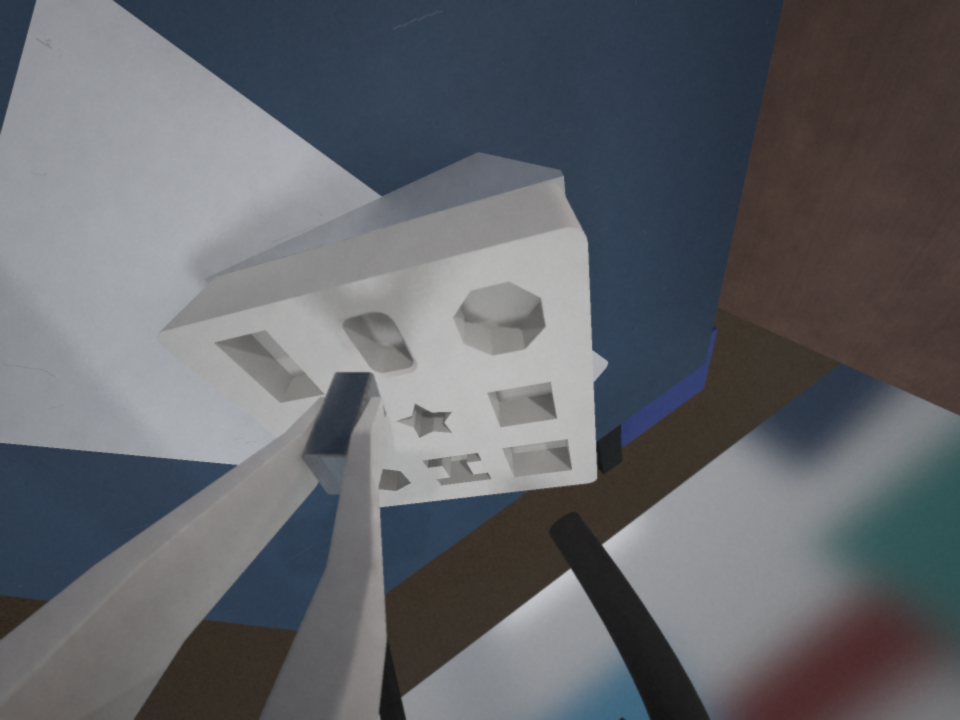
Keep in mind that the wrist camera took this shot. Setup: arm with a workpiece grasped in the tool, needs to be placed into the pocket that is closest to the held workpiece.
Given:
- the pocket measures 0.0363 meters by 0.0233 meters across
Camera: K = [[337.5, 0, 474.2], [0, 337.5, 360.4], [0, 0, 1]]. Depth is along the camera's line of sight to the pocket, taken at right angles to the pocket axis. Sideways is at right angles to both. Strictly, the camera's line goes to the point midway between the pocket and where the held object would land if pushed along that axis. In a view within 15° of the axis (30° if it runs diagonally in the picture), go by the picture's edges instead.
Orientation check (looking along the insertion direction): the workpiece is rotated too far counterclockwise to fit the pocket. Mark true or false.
False
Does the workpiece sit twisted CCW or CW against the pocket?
It sits twisted 15° CW.
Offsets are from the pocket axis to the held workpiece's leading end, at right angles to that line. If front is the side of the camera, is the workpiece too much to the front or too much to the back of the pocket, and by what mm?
Too much to the back, 1.4 mm.
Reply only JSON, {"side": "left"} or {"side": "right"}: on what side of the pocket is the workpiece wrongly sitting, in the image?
{"side": "left"}
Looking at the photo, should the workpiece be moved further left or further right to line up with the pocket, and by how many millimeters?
Further right, 1.2 mm
